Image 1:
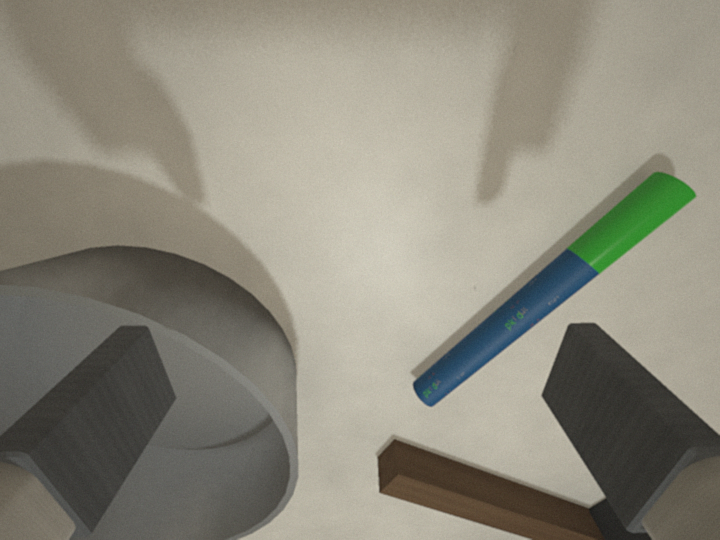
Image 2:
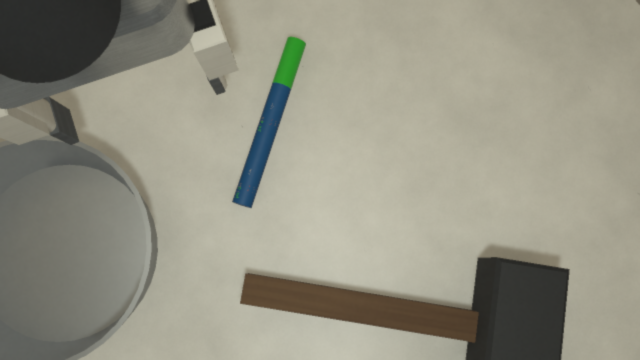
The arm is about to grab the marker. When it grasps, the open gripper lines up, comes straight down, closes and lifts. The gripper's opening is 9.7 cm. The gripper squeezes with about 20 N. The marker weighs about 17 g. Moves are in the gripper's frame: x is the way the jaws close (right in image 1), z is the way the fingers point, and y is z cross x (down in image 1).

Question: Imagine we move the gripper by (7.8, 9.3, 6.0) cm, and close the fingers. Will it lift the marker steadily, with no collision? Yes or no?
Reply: No

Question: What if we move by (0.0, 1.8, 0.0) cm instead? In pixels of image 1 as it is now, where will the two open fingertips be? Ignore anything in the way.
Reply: (183, 411) and (534, 409)

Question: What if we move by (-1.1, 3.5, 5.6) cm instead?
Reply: (229, 331) and (439, 330)

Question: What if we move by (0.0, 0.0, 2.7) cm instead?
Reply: (210, 303) and (506, 301)

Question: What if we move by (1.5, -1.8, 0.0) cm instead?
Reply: (206, 301) and (641, 299)

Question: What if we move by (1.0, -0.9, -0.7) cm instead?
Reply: (181, 358) and (630, 355)

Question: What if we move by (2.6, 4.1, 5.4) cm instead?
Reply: (310, 343) and (518, 342)
